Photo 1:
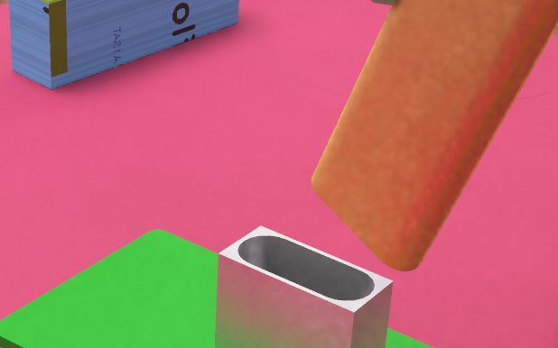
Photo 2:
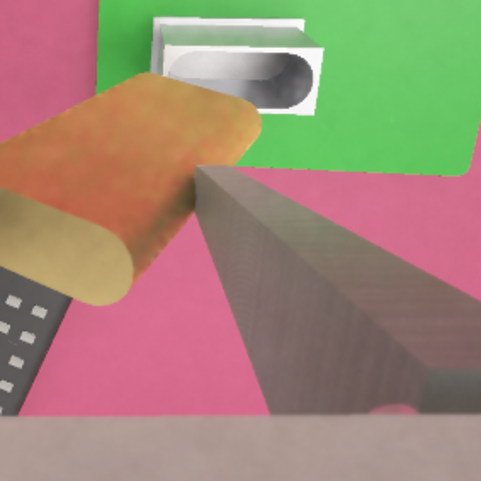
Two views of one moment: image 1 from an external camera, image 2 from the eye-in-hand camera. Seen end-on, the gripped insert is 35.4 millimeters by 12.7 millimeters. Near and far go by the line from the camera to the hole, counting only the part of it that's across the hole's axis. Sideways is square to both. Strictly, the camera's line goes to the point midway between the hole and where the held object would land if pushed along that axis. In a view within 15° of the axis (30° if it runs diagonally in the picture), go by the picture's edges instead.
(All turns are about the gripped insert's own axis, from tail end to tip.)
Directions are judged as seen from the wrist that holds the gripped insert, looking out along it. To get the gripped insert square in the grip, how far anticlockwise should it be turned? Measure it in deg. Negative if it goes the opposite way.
+11
